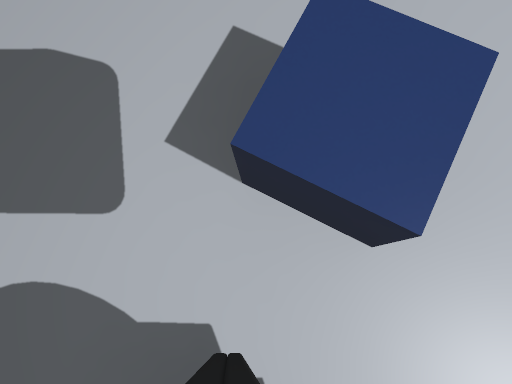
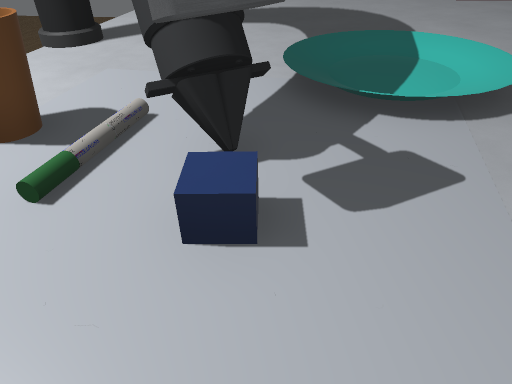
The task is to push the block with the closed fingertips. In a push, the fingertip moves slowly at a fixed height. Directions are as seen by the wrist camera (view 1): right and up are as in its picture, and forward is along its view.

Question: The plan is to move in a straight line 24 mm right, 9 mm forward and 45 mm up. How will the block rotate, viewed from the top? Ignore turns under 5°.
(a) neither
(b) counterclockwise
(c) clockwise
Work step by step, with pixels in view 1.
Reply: The push goes from (229, 366) to (323, 179).
In view 1, it goes mostly up.
The center of mass is at (349, 128). Projected to the push's height, it's at (343, 138).
The push's line passes through the center of mass.
Pushing up, through the center of mass, slides it with almost no turn.
Answer: a
